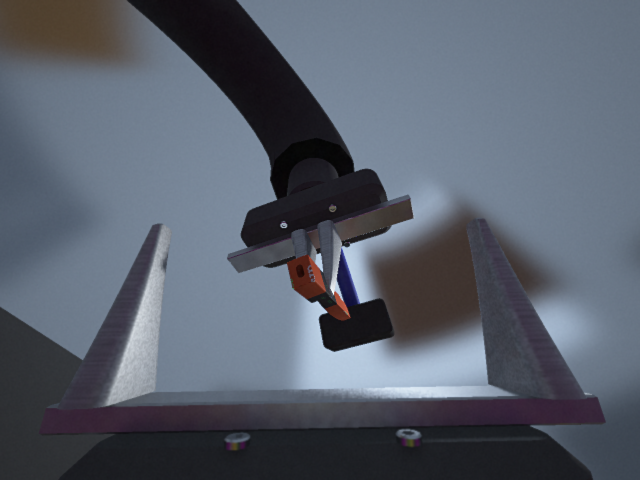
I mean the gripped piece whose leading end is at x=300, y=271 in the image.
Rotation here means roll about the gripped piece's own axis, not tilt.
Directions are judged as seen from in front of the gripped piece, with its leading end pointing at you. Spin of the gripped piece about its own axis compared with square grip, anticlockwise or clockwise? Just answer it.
Anticlockwise
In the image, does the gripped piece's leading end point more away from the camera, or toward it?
Toward
